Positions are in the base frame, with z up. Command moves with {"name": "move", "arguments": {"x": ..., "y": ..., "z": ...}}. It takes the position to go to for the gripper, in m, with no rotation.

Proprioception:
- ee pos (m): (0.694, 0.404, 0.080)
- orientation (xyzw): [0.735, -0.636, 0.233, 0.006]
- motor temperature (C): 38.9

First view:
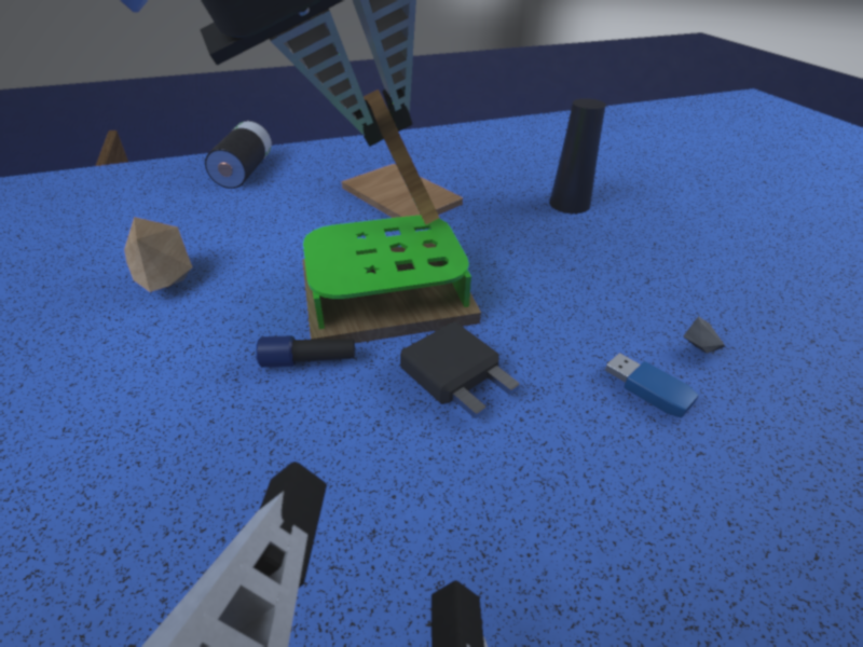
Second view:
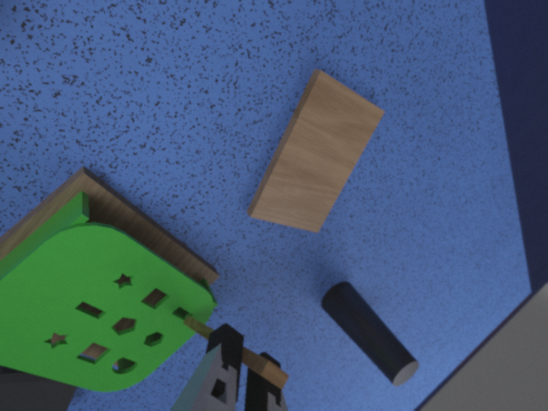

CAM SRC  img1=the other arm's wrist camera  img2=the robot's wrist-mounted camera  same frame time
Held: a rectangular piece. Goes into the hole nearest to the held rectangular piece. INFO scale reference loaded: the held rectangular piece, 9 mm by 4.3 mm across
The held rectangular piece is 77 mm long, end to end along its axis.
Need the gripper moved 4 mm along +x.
{"name": "move", "arguments": {"x": 0.698, "y": 0.404, "z": 0.080}}
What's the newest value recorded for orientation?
[0.735, -0.636, 0.233, 0.006]
